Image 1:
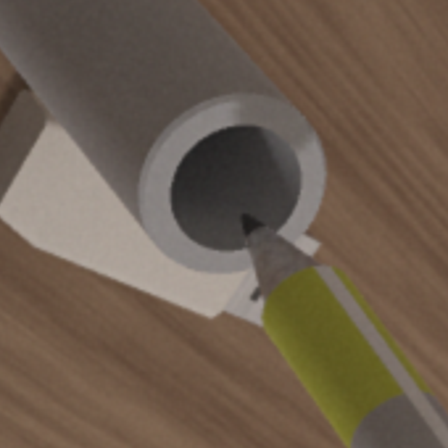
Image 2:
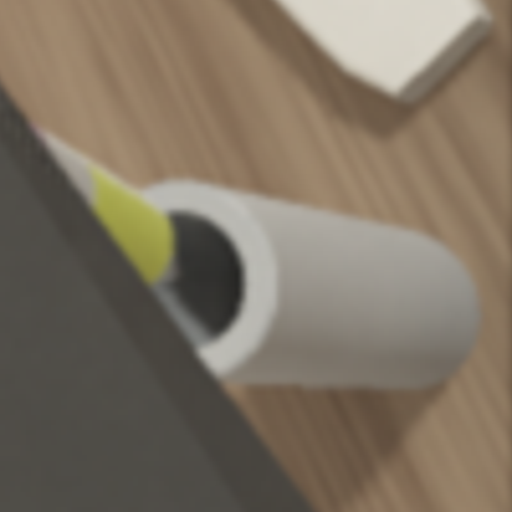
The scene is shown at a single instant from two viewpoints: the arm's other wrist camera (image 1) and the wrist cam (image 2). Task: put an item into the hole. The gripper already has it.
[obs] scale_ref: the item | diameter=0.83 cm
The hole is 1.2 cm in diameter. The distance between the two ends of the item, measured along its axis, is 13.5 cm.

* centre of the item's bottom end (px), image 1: [244, 216]
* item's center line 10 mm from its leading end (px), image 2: [128, 246]
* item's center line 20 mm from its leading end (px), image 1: [364, 383]
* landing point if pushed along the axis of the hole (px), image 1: [227, 195]

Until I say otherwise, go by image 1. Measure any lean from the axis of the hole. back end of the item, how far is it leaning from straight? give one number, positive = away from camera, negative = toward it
+10°

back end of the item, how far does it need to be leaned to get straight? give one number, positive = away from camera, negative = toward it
-10°
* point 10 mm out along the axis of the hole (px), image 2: [132, 273]
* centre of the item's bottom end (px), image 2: [176, 275]
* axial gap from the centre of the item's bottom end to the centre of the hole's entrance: 3.3 mm
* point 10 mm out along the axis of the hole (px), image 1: [291, 253]
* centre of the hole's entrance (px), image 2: [181, 279]
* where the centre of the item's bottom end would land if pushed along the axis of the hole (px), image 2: [192, 277]
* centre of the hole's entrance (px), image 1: [237, 189]
